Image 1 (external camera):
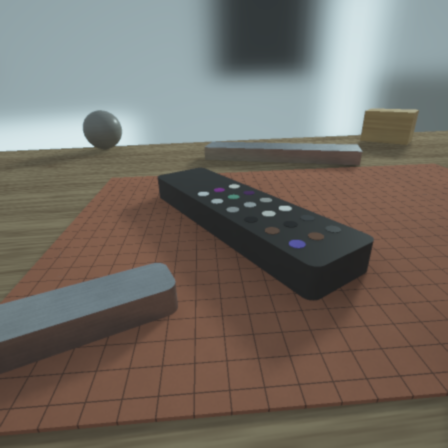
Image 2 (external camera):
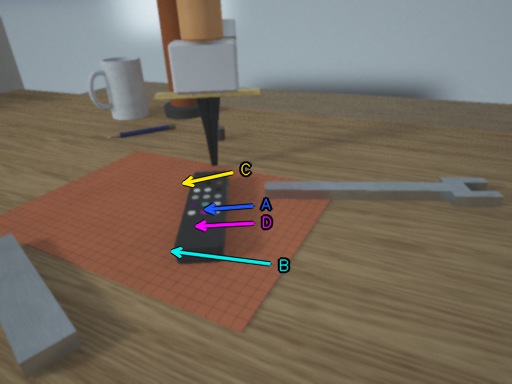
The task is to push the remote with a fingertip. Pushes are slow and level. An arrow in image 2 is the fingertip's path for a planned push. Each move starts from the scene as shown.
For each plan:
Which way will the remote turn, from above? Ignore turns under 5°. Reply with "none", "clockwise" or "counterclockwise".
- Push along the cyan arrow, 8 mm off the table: clockwise
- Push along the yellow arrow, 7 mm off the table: counterclockwise
